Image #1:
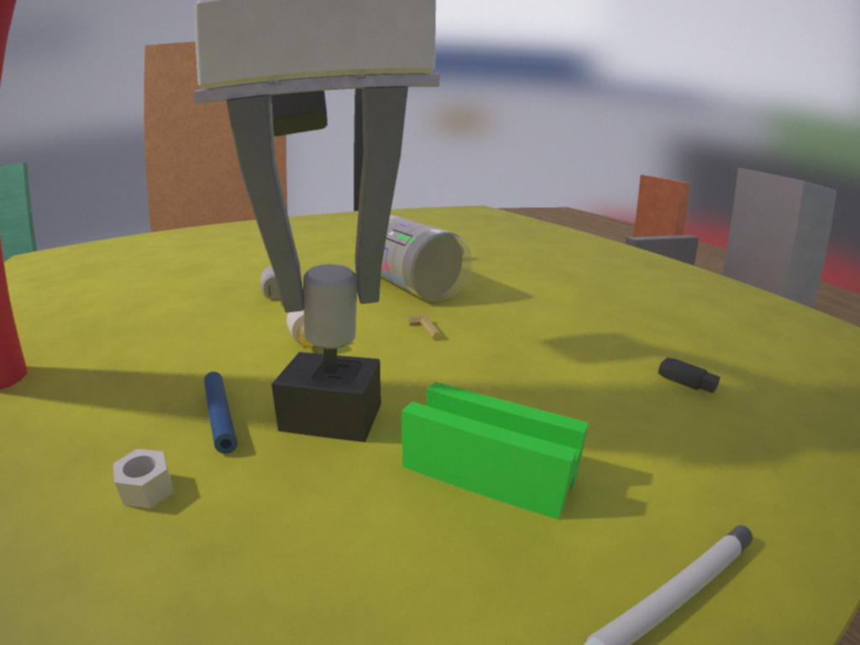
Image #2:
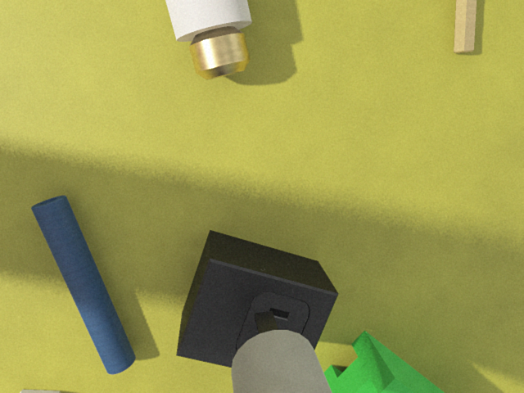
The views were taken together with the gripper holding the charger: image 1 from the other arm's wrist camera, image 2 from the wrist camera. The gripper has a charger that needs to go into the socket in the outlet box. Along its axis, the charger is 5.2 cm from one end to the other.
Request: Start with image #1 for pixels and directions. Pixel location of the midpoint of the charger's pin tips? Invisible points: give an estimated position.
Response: [330, 365]

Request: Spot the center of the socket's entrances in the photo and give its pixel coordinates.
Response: [337, 371]

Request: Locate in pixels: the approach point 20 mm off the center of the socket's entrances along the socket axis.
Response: [335, 335]

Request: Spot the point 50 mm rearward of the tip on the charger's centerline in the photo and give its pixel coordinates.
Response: [330, 275]

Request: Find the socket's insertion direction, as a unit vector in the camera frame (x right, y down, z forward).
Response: [-0.03, 0.93, 0.37]

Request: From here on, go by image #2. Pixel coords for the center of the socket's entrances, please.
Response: [273, 329]

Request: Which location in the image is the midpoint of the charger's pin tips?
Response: [263, 328]

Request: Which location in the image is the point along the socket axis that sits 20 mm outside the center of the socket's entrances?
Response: [282, 366]

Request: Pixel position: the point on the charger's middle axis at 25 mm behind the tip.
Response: [278, 383]

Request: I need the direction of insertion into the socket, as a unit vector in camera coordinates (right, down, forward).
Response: [-0.12, -0.25, 0.96]

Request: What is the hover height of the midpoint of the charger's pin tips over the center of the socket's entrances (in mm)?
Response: 2.3 mm

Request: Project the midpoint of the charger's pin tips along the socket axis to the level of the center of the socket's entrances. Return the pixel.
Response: [262, 324]

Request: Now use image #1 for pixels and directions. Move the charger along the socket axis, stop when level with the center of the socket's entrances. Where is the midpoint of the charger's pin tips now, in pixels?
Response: [330, 369]

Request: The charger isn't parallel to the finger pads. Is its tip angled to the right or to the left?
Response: left

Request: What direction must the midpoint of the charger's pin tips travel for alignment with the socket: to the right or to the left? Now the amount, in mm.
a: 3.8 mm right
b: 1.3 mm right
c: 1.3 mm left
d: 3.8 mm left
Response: a

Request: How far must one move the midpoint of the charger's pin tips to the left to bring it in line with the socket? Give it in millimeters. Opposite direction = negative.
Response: -3.8

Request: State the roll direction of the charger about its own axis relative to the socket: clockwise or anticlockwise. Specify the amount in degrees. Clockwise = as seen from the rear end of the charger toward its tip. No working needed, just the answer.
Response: anticlockwise, 21 degrees

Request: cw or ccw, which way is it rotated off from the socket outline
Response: ccw

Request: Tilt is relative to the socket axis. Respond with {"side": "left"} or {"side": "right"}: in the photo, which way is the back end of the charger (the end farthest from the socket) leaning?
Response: {"side": "right"}

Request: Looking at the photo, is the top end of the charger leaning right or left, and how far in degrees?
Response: Right, 3°

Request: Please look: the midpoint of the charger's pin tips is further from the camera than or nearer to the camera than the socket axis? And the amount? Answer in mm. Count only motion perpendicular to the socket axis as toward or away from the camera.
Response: further, 2.1 mm

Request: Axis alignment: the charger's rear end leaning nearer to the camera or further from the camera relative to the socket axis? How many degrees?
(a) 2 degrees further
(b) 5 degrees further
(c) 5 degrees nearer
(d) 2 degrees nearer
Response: c

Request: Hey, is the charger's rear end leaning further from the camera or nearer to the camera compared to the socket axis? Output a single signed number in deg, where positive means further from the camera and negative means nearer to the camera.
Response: -5
